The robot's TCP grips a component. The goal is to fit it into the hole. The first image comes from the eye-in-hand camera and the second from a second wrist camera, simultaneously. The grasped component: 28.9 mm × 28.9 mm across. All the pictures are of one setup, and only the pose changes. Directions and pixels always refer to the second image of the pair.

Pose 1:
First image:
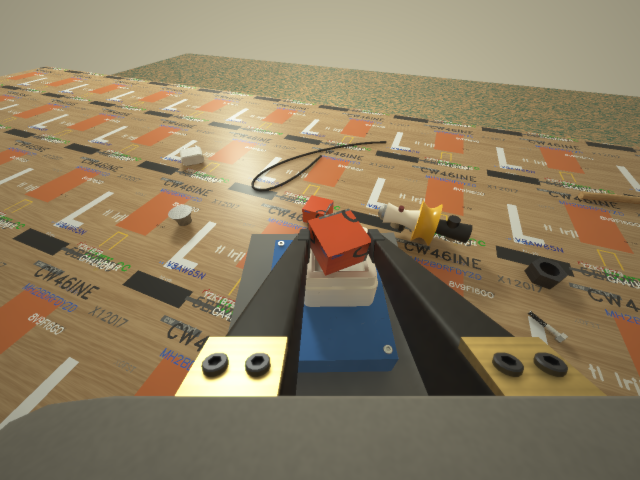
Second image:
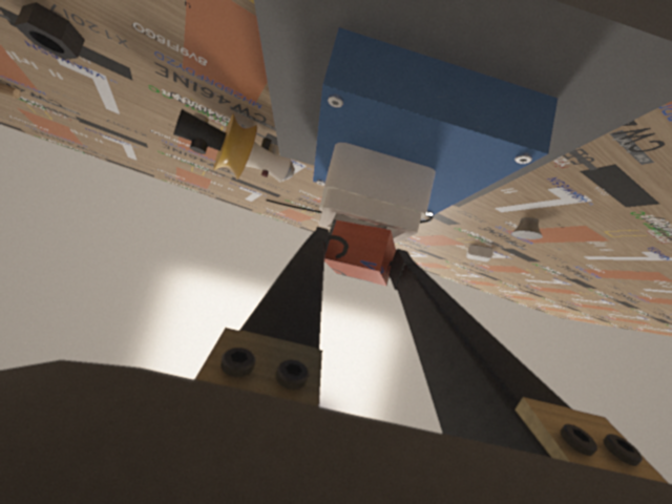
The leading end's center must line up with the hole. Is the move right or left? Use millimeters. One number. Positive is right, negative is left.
-3
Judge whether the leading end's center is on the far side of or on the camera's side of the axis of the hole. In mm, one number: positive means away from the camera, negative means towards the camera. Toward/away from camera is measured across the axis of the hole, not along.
-3
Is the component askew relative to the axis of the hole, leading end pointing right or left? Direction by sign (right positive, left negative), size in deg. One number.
3
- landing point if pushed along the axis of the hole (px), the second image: (368, 228)
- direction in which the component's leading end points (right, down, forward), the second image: [0.30, -0.92, 0.25]
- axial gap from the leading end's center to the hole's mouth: 4 mm

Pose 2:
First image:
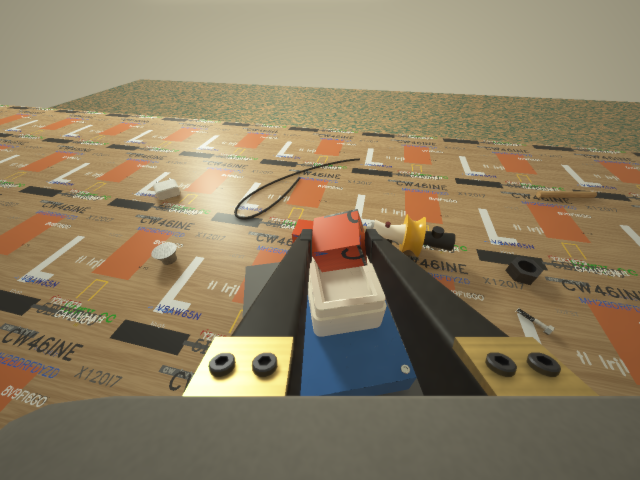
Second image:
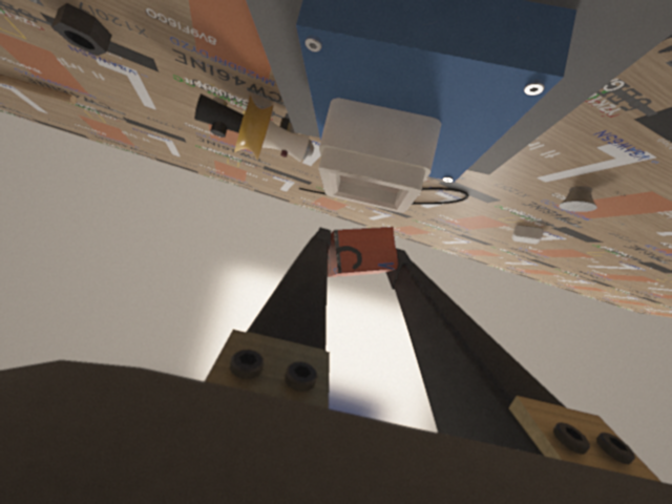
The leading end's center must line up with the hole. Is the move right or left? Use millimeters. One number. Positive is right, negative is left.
0
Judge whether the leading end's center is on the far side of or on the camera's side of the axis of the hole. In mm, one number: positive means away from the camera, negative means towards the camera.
6
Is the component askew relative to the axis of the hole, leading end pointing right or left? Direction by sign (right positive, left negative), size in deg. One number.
-19
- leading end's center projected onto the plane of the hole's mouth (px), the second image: (365, 196)
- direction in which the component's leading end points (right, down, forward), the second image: [-0.09, -0.99, 0.12]
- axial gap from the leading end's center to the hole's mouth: 20 mm

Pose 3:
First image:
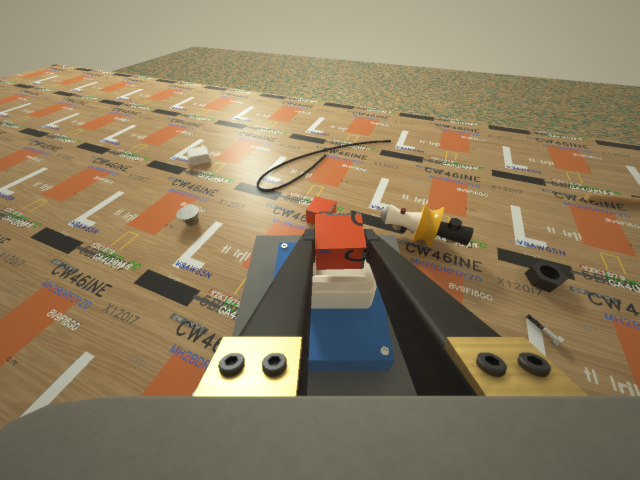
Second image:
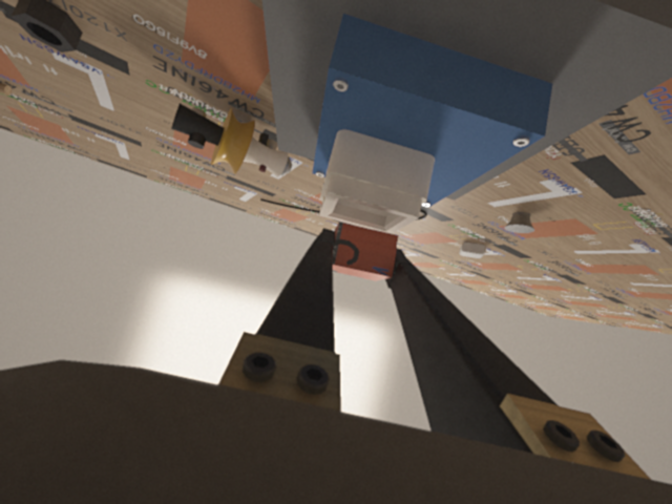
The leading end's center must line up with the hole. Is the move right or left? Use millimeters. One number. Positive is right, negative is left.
-2
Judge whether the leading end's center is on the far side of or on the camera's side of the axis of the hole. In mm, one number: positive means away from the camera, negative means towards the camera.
-6
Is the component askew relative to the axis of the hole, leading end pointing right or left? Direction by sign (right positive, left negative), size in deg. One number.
-2
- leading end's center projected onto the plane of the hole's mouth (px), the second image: (367, 214)
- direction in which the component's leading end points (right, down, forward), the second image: [0.19, -0.97, 0.17]
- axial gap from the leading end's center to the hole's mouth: 11 mm

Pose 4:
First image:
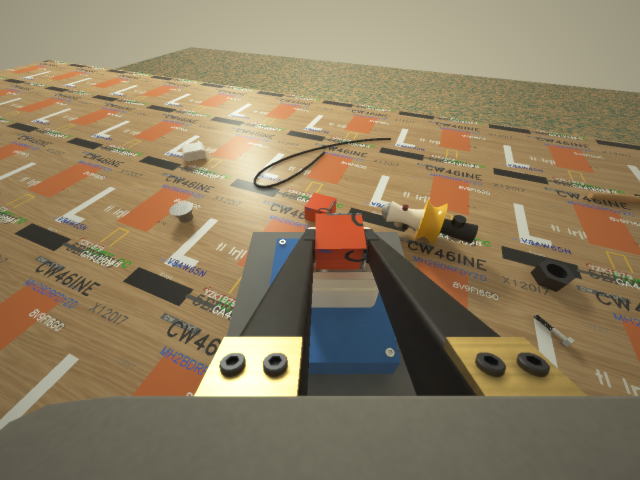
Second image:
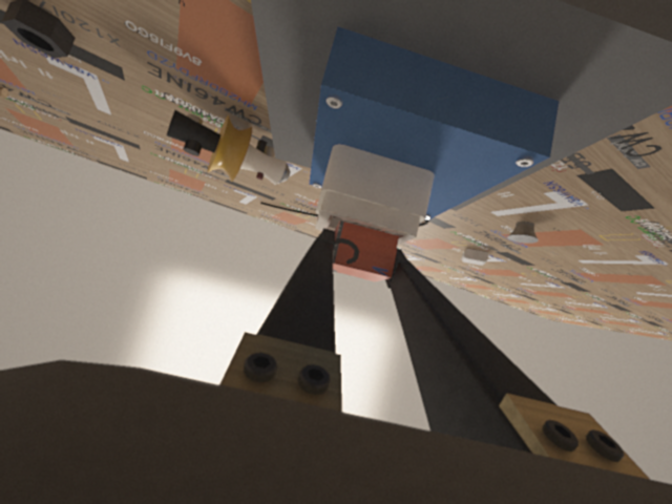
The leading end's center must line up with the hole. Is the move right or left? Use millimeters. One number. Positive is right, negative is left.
-2
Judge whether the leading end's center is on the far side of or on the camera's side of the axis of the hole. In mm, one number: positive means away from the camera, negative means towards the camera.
-1
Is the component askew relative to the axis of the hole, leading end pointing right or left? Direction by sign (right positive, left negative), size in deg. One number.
-1
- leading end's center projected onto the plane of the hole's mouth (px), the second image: (363, 232)
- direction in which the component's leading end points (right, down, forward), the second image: [0.22, -0.96, 0.18]
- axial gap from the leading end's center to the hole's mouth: 1 mm

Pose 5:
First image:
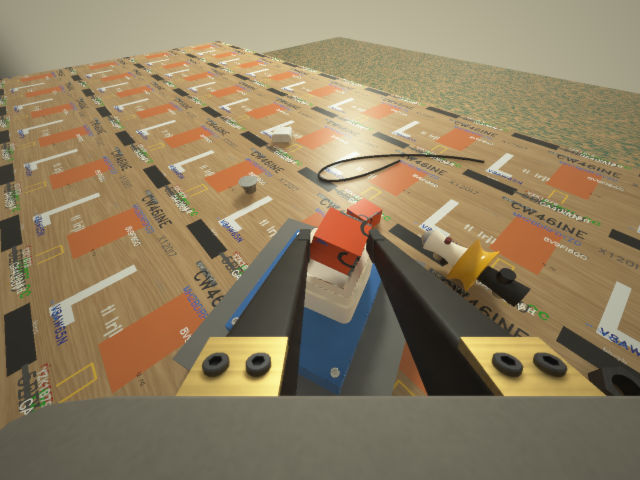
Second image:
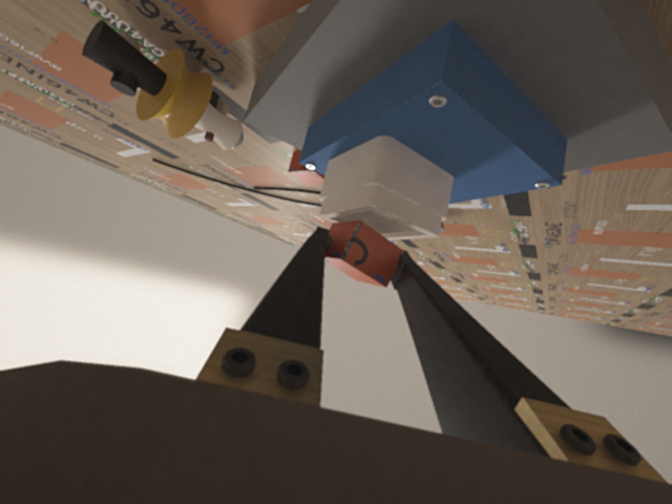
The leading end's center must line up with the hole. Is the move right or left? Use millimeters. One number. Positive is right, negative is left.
4
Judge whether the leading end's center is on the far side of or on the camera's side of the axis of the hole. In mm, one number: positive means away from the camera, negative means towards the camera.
1
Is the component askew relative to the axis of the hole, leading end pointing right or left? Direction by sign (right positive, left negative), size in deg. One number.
13
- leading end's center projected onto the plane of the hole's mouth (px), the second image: (369, 225)
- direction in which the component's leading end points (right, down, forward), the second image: [0.45, -0.87, 0.19]
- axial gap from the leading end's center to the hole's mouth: 6 mm

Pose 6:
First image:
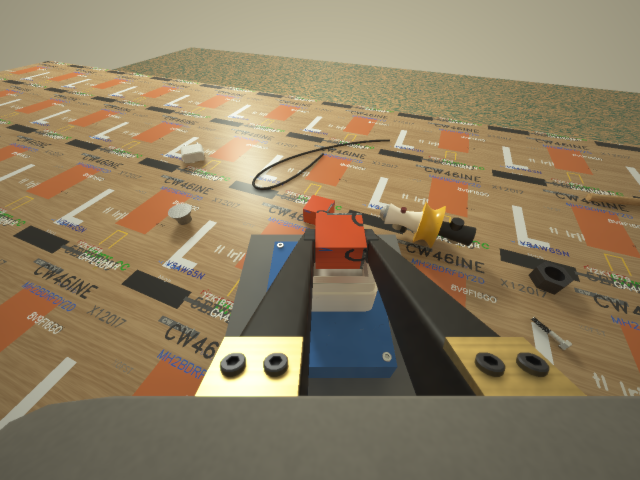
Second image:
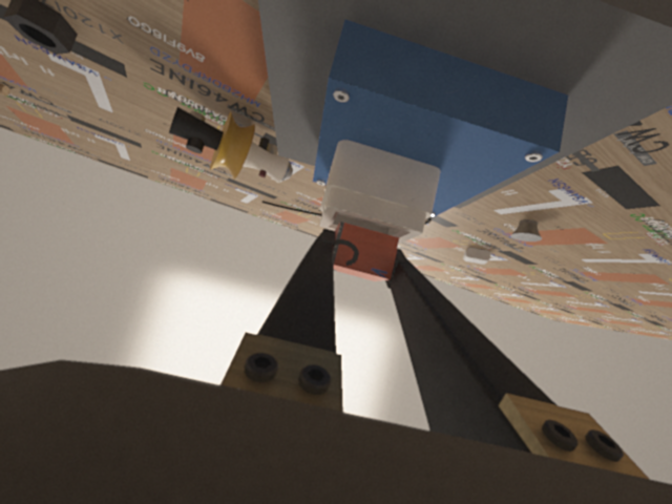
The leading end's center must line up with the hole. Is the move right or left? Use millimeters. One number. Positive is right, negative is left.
0
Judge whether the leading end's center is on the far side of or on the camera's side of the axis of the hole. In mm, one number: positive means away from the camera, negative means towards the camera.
0
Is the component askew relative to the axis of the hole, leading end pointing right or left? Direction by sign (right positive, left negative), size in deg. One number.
0
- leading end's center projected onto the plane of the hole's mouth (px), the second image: (365, 229)
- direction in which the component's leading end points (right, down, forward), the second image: [0.24, -0.96, 0.14]
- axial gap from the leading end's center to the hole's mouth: 3 mm
